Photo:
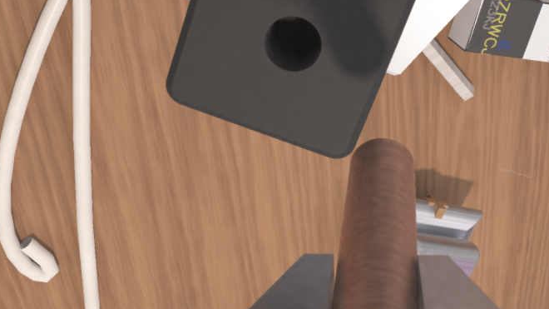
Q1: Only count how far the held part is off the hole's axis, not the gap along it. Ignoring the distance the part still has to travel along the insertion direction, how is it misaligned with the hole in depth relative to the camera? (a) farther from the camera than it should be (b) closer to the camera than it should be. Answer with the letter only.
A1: a

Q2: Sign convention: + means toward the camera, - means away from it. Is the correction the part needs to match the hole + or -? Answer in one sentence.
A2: The correction is +.

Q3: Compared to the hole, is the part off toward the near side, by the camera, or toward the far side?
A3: Toward the far side, 11.0 mm.

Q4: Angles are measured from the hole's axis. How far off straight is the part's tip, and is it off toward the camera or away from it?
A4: 5.0°, toward the camera

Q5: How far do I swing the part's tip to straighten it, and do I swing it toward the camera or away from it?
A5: 5.0°, away from the camera

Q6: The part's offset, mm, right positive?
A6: 20.2 mm

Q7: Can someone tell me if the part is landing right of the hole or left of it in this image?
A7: It's landing right of it.
